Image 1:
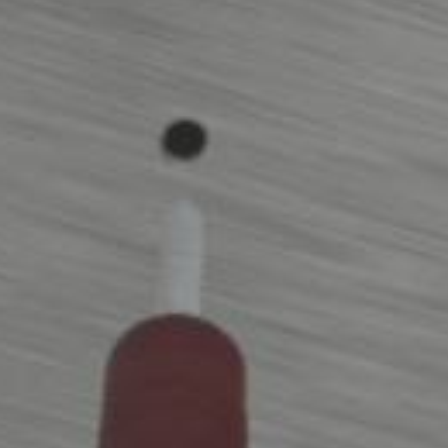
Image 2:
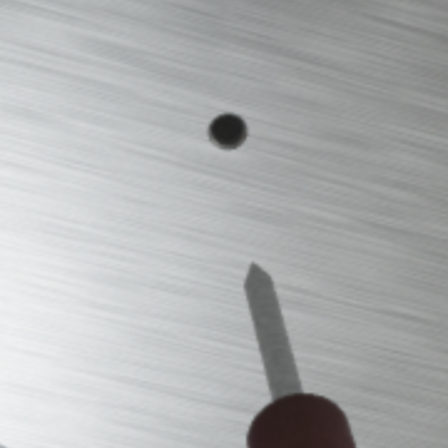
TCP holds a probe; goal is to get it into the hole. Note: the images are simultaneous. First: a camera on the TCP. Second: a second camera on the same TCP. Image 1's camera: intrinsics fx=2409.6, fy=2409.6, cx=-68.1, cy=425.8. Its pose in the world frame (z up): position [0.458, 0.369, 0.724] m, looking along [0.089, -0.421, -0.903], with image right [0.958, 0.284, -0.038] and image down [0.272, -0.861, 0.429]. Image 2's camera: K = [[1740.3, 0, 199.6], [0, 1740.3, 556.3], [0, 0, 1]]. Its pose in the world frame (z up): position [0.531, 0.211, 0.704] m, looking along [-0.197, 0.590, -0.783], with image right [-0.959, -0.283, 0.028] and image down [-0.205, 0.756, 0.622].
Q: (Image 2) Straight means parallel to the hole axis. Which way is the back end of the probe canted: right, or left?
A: It's canted right.
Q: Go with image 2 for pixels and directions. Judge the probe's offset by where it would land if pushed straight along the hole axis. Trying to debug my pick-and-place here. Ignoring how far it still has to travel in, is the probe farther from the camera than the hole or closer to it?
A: Farther
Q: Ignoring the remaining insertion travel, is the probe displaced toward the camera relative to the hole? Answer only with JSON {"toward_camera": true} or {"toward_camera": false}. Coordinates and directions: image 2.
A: {"toward_camera": false}
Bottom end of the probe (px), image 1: [183, 201]
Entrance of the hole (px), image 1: [185, 142]
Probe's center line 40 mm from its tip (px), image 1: [174, 398]
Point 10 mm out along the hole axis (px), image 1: [191, 176]
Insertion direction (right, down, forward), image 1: [0.04, -0.43, 0.90]
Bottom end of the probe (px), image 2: [253, 263]
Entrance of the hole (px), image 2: [227, 131]
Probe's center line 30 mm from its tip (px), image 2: [289, 402]
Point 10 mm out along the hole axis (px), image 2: [231, 167]
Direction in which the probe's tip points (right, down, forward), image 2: [-0.10, -0.61, 0.79]
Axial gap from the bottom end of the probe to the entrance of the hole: 27 mm
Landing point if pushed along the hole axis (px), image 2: [242, 159]
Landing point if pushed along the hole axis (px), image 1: [167, 105]
